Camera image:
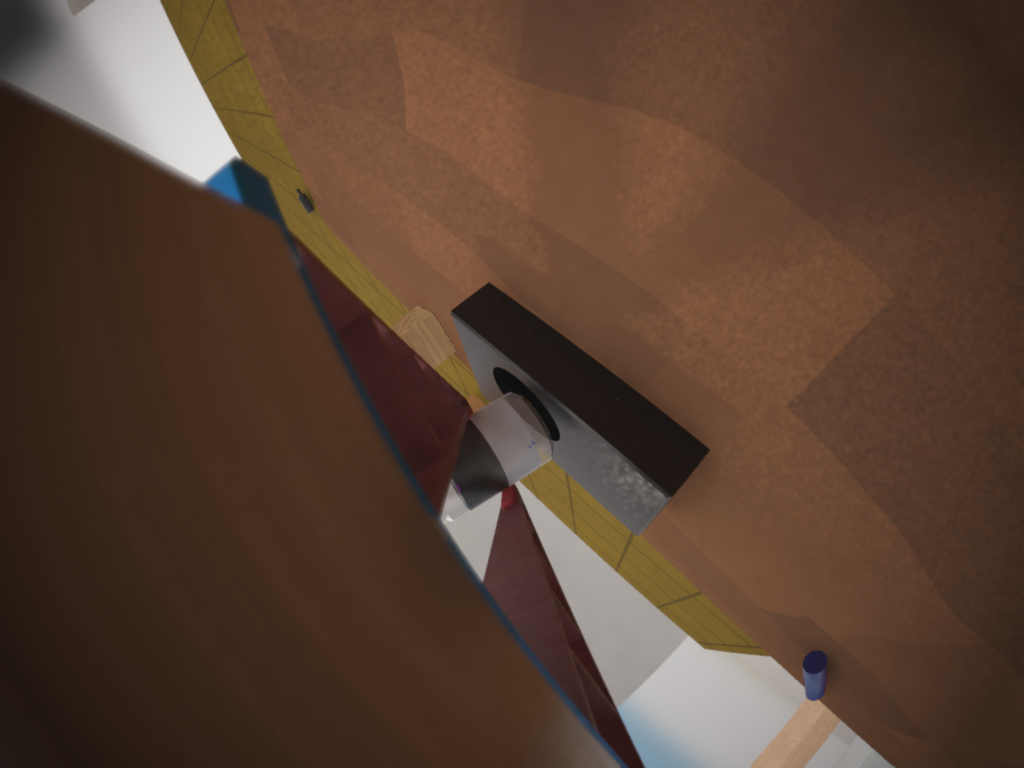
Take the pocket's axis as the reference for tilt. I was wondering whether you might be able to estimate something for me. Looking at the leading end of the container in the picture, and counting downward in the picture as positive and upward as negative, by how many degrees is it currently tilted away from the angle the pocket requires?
+10°

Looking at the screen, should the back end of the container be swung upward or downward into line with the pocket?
downward

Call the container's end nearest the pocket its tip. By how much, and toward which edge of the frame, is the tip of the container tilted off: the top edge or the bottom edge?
10° toward the bottom edge

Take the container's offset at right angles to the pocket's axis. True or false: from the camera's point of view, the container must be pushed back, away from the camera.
True

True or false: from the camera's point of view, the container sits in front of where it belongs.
True

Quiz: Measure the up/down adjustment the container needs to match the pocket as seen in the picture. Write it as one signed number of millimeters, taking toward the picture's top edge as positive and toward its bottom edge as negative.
+6.8 mm
